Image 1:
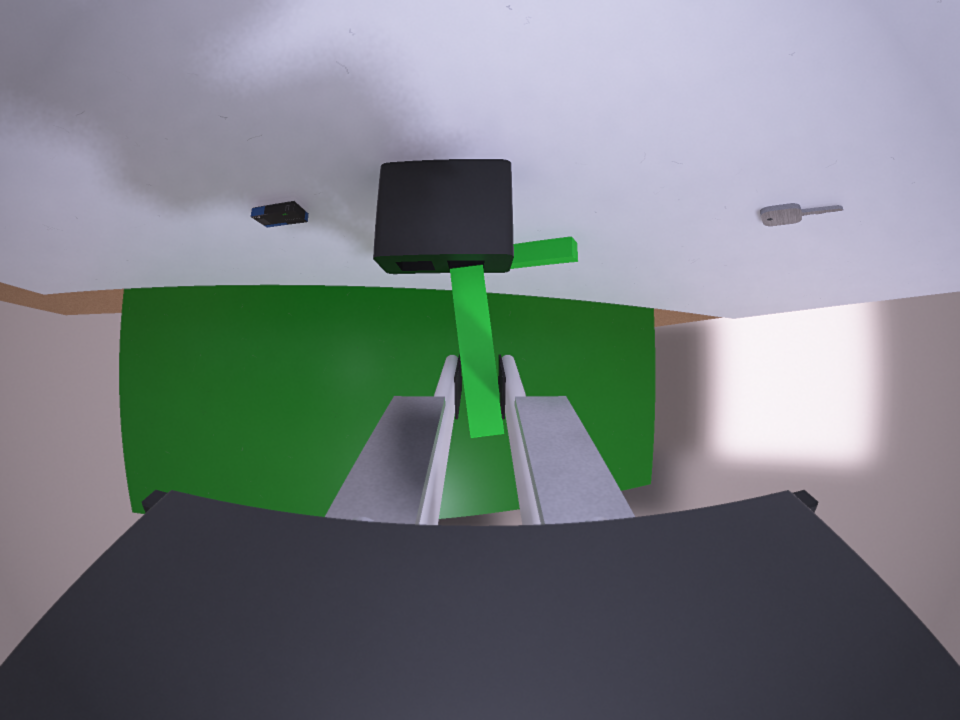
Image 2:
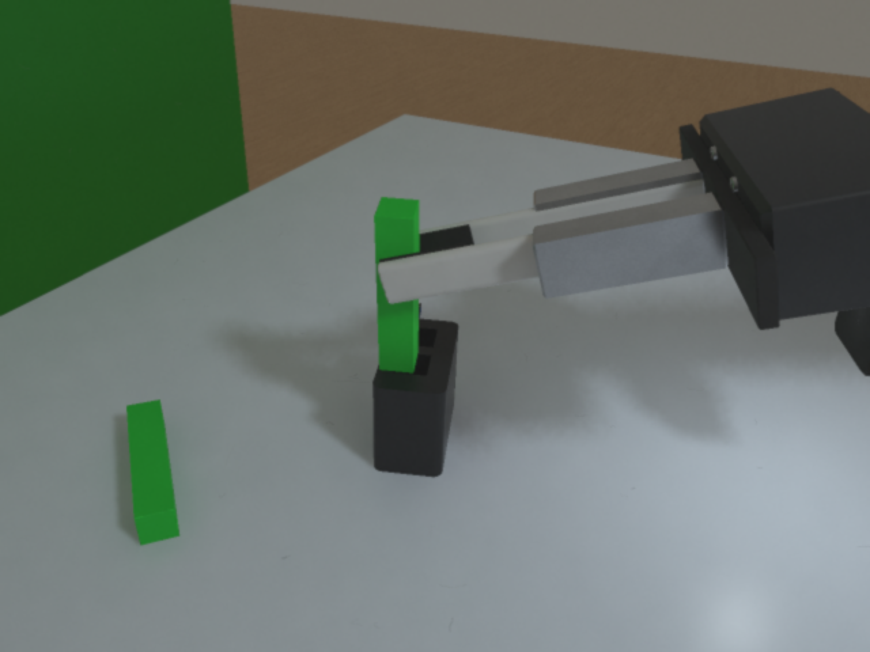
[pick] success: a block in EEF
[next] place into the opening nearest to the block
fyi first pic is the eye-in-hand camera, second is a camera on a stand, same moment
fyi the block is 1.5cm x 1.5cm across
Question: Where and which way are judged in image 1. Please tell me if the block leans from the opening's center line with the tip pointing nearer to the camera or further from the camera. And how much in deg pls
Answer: 0°
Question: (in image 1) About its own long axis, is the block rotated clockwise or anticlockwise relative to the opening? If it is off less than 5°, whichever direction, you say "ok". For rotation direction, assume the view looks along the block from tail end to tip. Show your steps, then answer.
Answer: Across its tip, its midline runs from (450, 272) to (482, 268)
Matched to the opening, that would run from (450, 272) to (482, 268)
So it's rolled about 0°
So: ok
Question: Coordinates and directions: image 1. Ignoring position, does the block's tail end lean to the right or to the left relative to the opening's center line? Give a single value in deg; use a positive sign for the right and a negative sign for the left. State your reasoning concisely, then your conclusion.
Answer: Tip at (466, 270)
50 mm back along its center line: (479, 376)
If it were straight, that would be at (466, 377)
The difference has a component of 13.6 px to the right
At about 2.18 px/mm, that's 13.6 / 2.18 = 6.2 mm
Its tail end leans asin(6.2 / 50) = 7° that way, so its tip points to the left
So: 7
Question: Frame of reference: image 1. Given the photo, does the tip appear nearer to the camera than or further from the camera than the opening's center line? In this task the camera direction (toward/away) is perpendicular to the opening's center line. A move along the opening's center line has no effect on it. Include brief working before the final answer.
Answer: Image 1: tip at (466, 270), opening at (466, 265)
Image 2: tip at (398, 360), opening at (410, 363)
Let g be the gap along the axis, d the offset away from image 1's camera, and s the offset to the right in image 1
s ≈ 0.3 mm
In image 1 it looks 2.5 mm out along the axis: 0.96 g + 0.27 d = 2.5
In image 2 it looks -5.3 mm across the axis (right is positive): -0.99 d - 0.17 s = -5.3
Solving: g = 1.1 mm, d = 5.3 mm
So: Further
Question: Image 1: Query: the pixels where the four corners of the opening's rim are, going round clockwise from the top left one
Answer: (446, 260), (484, 260), (483, 270), (449, 270)
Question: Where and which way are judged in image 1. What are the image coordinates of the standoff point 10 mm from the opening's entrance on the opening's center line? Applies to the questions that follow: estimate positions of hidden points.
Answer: (466, 286)
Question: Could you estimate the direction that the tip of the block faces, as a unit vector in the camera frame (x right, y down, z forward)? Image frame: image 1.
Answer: [-0.12, -0.99, 0.03]
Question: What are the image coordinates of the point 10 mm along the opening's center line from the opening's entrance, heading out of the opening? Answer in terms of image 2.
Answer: (411, 344)
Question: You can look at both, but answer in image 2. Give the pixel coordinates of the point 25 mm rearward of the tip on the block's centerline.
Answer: (398, 315)
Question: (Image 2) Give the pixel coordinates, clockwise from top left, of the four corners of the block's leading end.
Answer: (385, 348), (418, 351), (413, 373), (379, 370)
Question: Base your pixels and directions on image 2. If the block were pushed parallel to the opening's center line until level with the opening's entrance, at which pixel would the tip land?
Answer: (398, 362)
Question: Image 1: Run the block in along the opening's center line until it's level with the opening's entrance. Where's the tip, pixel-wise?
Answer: (466, 268)
